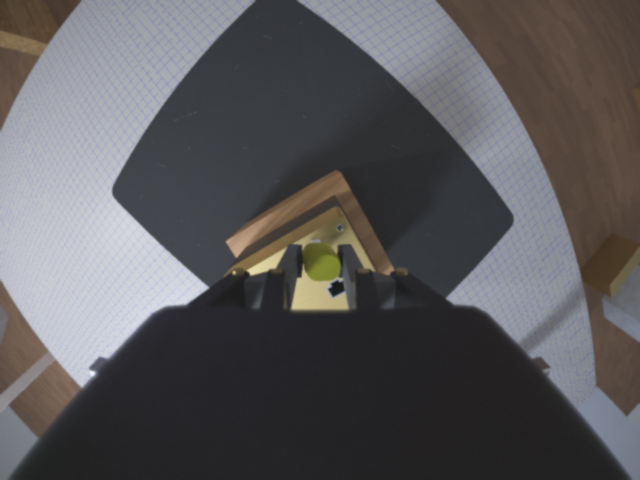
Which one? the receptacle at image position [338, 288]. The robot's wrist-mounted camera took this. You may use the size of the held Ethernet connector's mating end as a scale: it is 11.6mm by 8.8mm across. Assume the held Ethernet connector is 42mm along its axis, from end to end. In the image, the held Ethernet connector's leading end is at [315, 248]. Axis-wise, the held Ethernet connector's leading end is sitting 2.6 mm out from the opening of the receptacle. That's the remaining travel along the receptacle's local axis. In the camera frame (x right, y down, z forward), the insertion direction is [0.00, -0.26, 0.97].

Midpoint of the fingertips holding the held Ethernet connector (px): [319, 256]
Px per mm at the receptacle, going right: 1.6
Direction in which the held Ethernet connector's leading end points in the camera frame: [-0.10, -0.19, 0.98]
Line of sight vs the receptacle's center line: 25°
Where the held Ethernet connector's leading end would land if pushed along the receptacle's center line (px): [315, 247]
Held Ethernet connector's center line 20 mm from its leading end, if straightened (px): [314, 259]
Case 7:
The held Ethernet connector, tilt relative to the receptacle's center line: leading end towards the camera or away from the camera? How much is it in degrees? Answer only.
4° away
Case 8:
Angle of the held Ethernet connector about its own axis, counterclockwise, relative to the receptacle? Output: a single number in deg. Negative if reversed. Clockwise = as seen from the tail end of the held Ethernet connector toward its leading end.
-30
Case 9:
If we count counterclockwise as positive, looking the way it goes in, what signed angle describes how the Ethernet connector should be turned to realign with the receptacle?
30°
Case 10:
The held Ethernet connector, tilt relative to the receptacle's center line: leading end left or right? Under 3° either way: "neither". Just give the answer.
Left
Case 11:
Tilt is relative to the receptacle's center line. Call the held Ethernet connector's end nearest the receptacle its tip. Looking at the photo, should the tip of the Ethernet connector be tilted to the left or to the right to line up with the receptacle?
To the right.
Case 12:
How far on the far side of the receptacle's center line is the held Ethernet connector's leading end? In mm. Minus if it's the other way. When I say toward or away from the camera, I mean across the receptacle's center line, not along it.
-29
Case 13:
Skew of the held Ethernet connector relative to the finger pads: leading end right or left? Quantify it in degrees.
6° left
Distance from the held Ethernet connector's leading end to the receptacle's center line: 31 mm
